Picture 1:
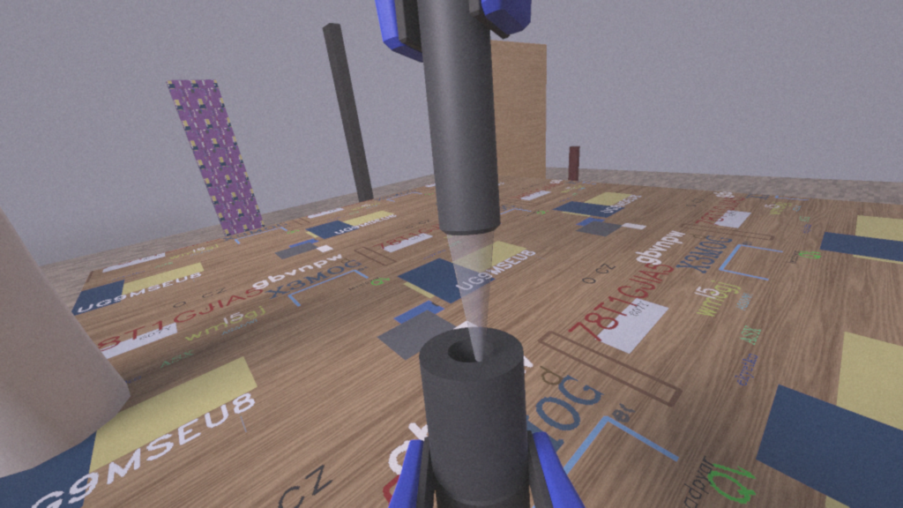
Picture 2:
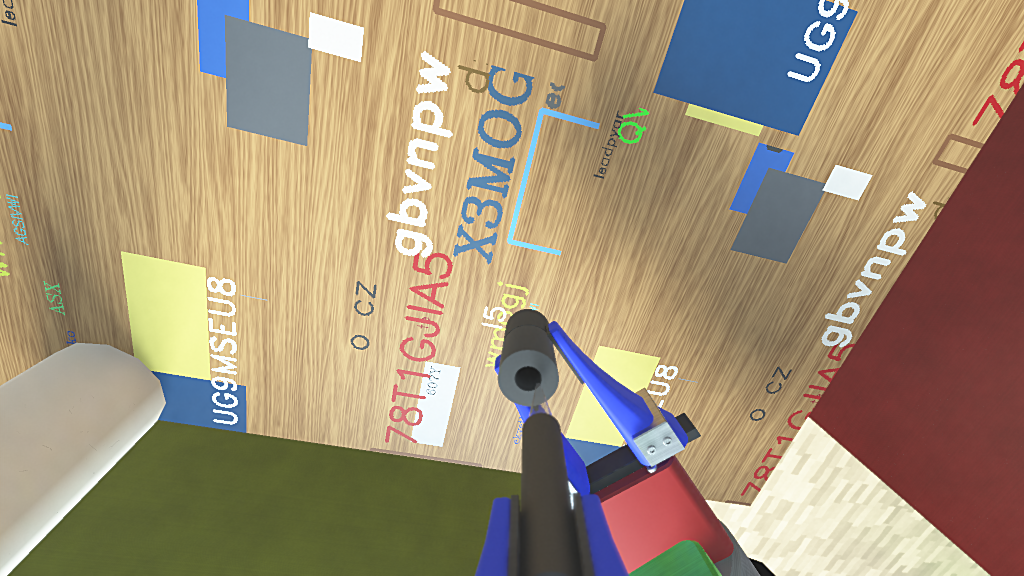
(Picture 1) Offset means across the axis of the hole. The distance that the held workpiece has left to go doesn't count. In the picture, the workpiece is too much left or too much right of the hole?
Too much right
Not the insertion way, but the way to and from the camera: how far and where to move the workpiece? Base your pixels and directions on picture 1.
4 mm farther from the camera
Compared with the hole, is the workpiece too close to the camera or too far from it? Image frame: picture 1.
Too close
